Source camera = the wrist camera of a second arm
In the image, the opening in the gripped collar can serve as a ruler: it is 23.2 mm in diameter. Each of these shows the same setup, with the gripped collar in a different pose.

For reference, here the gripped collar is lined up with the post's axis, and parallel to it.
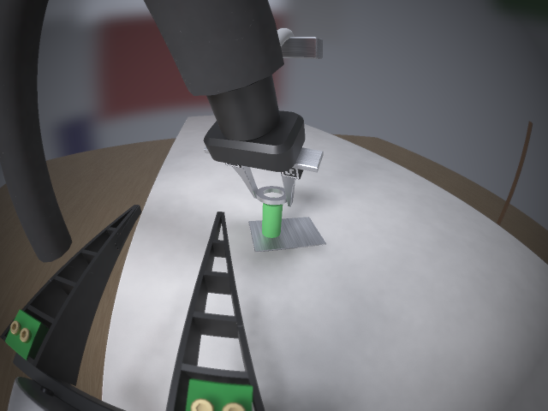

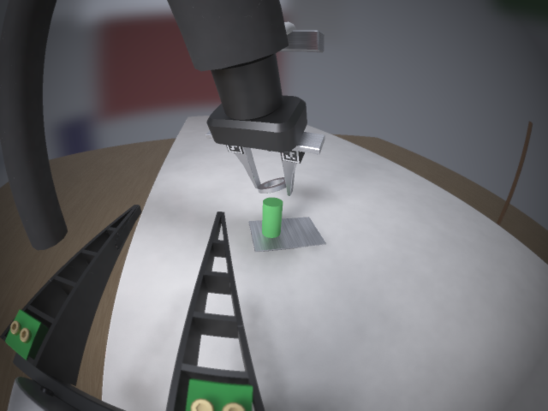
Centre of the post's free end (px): (272, 201)
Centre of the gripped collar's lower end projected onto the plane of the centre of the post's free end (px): (274, 200)
